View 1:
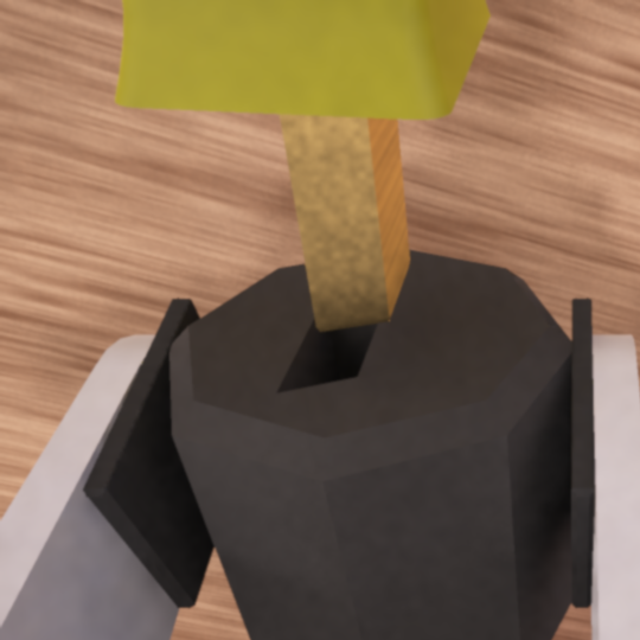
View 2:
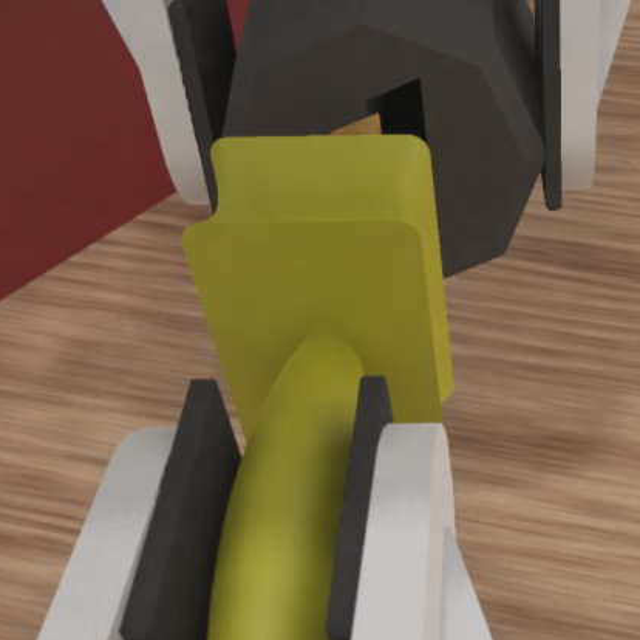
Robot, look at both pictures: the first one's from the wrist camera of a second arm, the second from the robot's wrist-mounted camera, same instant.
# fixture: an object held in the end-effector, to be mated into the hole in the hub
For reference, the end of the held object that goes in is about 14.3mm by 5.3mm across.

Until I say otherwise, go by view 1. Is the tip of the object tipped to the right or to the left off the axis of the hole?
Left
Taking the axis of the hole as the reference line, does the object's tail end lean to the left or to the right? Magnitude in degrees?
Right, 2 degrees
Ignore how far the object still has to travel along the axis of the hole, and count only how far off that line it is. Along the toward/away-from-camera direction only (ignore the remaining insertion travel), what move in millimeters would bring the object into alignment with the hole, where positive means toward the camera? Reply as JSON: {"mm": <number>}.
{"mm": -1.1}
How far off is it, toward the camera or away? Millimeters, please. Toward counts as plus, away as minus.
+1.1 mm
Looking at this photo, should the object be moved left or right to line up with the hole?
It should be moved left.
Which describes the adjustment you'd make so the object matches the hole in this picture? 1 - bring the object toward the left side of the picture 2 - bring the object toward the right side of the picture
1
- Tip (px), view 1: (369, 291)
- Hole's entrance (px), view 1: (336, 342)
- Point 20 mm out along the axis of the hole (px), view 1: (288, 111)
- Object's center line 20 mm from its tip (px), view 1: (338, 37)
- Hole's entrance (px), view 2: (399, 146)
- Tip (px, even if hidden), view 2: (363, 173)
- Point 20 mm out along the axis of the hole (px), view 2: (393, 254)
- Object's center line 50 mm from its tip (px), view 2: (304, 525)
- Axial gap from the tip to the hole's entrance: 5.1 mm
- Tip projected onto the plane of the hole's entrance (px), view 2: (365, 147)
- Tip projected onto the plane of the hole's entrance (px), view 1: (378, 343)
